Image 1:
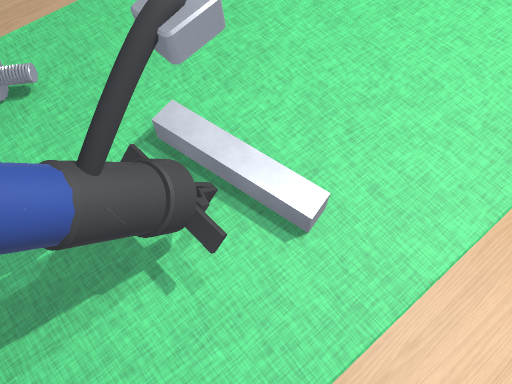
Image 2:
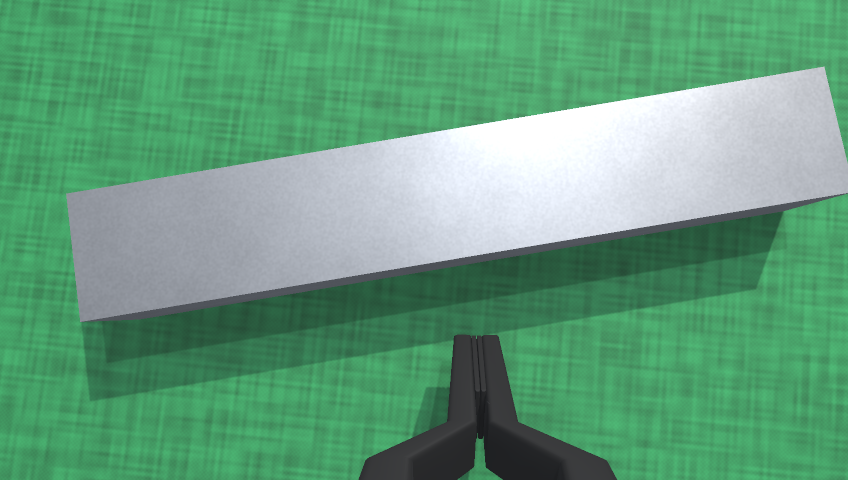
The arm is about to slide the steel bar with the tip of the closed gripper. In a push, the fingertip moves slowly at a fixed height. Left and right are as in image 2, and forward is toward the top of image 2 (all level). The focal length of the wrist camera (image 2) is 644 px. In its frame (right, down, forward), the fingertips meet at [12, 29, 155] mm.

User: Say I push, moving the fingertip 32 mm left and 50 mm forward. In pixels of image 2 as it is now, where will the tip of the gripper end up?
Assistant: [343, 154]

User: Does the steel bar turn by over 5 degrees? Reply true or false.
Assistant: true
